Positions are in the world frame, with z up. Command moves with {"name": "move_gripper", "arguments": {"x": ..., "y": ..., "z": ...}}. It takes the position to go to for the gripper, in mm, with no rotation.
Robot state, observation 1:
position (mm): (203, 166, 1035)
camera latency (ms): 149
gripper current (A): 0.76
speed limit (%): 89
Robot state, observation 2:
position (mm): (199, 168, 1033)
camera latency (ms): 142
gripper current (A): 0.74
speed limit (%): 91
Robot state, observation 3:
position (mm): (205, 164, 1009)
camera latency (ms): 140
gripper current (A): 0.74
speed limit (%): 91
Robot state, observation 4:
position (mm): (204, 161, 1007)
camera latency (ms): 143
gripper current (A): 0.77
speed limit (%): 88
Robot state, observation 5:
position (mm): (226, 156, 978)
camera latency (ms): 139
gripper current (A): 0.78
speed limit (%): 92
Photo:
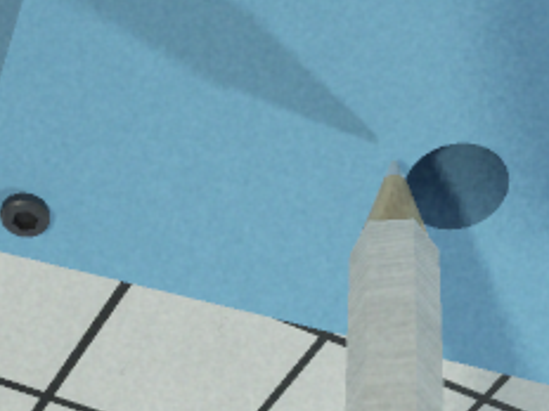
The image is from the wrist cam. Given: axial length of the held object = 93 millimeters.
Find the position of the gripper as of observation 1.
(203, 166, 1035)
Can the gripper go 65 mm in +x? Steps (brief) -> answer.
Now at (226, 156, 978)
Move by (65, 0, 0)
x: 226 + 65 = 291
y: 156 + 0 = 156
z: 978 + 0 = 978
So: {"name": "move_gripper", "arguments": {"x": 291, "y": 156, "z": 978}}
